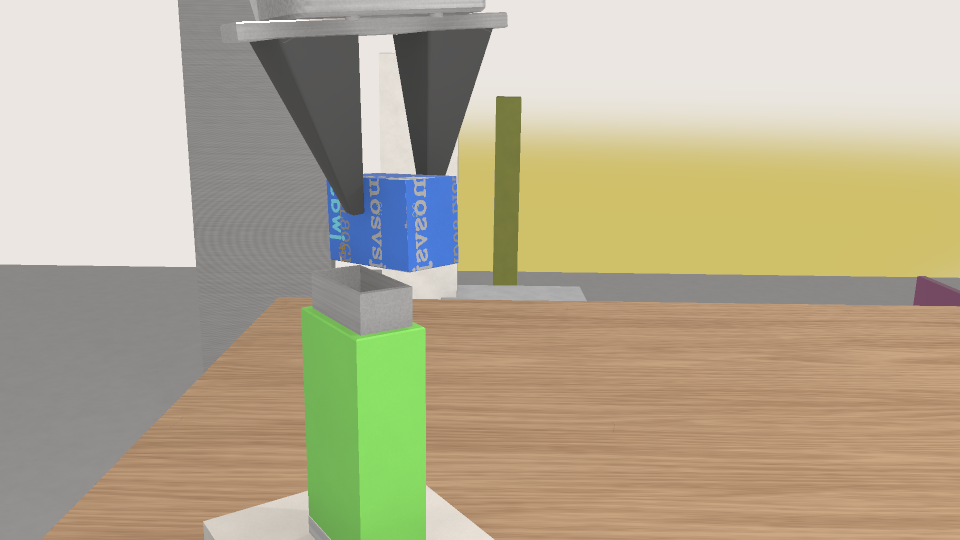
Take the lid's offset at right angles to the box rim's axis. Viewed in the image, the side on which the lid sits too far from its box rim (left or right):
Right
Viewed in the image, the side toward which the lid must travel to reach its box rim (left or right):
Left
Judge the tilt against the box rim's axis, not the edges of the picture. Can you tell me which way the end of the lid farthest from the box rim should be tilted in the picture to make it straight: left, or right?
Right
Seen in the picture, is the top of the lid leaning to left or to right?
left
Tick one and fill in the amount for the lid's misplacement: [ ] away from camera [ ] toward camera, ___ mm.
Away from camera, 5.5 mm
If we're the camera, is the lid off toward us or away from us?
away from us
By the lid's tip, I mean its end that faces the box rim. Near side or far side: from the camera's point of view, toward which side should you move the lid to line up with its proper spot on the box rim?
Near side
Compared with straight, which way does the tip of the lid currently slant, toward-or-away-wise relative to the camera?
Toward the camera
